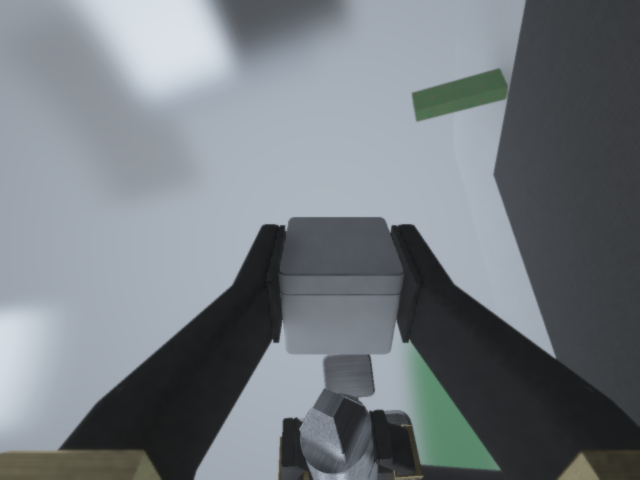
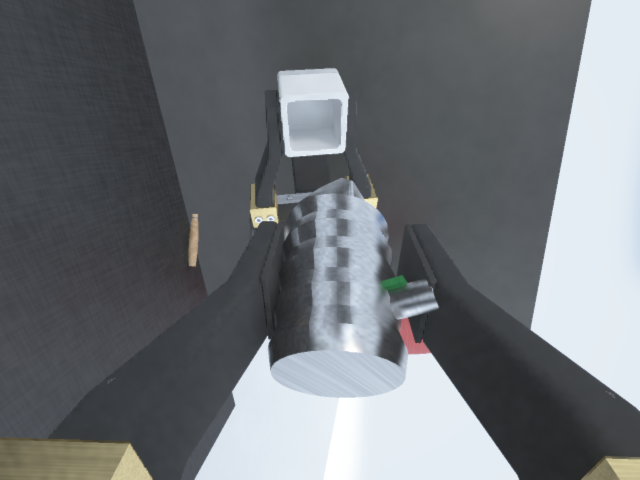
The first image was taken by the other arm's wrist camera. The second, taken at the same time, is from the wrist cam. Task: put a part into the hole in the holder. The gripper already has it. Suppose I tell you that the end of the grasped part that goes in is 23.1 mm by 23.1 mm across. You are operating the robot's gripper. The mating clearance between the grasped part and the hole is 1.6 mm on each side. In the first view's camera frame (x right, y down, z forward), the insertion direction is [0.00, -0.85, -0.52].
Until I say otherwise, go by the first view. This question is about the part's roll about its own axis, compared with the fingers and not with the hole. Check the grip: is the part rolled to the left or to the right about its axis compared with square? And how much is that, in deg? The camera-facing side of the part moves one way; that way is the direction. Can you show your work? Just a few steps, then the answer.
Across its tip, its midline runs from (318, 397) to (338, 407)
Square in the fingers, that would run from (317, 403) to (340, 401)
So it's rolled about 31° to the left
Final answer: 31 degrees left
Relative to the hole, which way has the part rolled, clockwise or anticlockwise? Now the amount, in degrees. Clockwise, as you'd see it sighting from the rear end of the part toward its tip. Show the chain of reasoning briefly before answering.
Across its tip, its midline runs from (318, 397) to (338, 407)
Matched to the hole, that would run from (317, 403) to (340, 401)
So it's rolled about 31° anticlockwise
Final answer: 31 degrees anticlockwise
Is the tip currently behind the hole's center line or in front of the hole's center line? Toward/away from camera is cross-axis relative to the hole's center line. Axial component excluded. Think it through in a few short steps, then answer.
The first view: tip at (328, 402), hole at (336, 316)
The second view: tip at (336, 192), hole at (315, 127)
Let g be the gap along the axis, d the offset away from the first view's camera, and s the offset to the right in the first view
s ≈ -2.2 mm
In the first view it looks 36.9 mm out along the axis: 0.71 g - 0.71 d - 0.01 s = 36.9
In the second view it looks 24.8 mm out along the axis: 0.48 g - 0.87 d - 0.14 s = 24.8
Solving: g = 53.1 mm, d = 1.1 mm
Final answer: Behind
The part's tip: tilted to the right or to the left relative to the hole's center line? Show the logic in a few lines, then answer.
Tip at (328, 402)
50 mm back along its center line: (343, 457)
If it were straight, that would be at (327, 457)
The difference has a component of 15.4 px to the right
At about 1.91 px/mm, that's 15.4 / 1.91 = 8.1 mm
Its rear end leans asin(8.1 / 50) = 9° that way, so its tip points to the left
Final answer: Left
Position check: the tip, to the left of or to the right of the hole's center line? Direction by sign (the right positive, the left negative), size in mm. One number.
-2.2
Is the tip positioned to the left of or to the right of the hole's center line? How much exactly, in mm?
2.2 mm left
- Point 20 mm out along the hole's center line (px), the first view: (335, 354)
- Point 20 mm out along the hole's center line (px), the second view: (320, 148)
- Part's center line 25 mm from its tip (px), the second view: (337, 240)
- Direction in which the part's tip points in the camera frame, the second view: [0.03, -0.75, 0.66]
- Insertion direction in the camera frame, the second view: [-0.14, -0.74, 0.65]
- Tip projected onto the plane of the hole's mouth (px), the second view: (319, 124)
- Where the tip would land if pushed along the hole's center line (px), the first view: (330, 313)
